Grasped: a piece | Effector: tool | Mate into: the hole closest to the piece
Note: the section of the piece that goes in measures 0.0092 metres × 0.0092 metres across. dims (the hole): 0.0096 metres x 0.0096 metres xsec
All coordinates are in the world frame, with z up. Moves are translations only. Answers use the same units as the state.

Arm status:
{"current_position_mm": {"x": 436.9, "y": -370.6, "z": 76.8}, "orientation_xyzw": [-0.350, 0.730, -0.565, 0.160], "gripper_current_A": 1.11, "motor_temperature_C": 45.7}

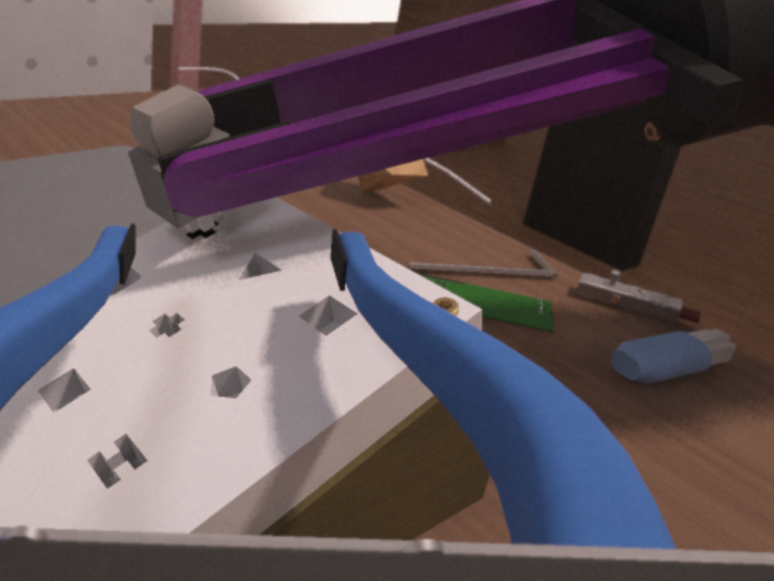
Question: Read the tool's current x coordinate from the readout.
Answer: 436.9 mm

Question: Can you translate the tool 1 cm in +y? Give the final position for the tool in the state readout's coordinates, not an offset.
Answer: {"x": 436.9, "y": -360.6, "z": 76.8}
